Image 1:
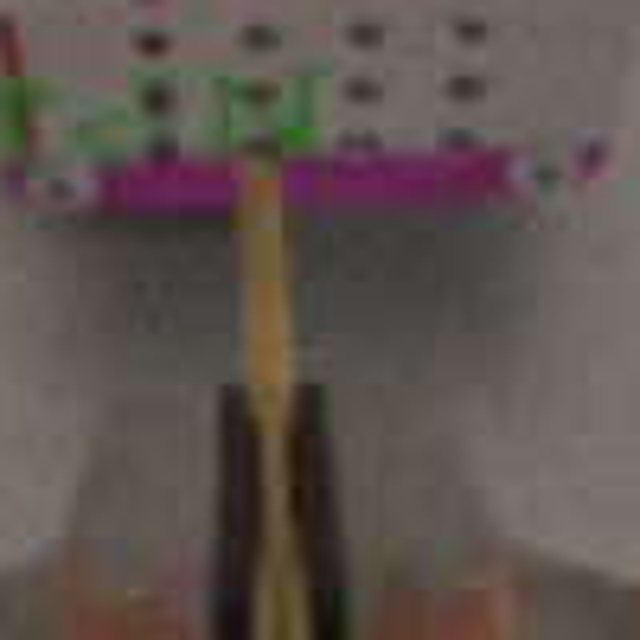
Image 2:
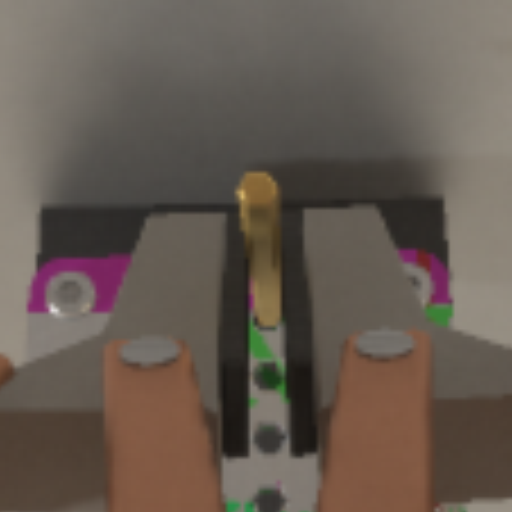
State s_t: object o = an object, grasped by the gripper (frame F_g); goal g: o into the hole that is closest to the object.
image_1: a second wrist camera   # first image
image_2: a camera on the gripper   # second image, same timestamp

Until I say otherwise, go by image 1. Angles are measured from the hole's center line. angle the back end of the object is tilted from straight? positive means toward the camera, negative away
+8°
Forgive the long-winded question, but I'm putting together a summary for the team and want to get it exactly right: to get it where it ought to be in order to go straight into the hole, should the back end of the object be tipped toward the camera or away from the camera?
Away
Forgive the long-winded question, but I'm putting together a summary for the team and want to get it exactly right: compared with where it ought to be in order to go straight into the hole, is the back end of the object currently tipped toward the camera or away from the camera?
Toward
